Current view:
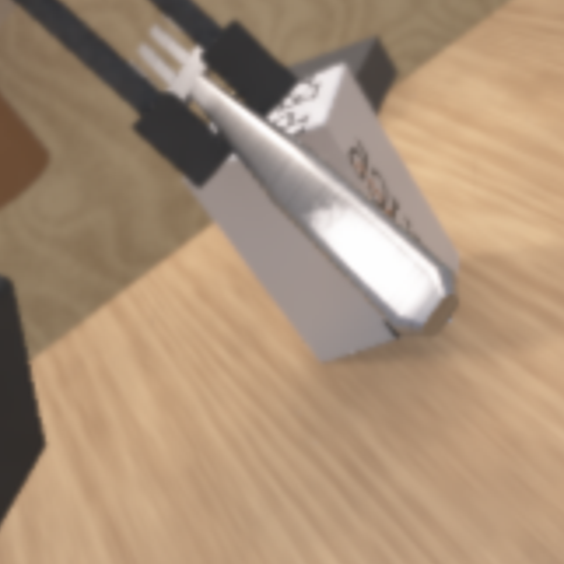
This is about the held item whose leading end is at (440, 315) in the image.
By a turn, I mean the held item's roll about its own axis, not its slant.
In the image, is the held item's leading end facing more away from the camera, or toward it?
Toward

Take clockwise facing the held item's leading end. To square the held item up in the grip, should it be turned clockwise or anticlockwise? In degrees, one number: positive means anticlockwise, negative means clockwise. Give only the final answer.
-10
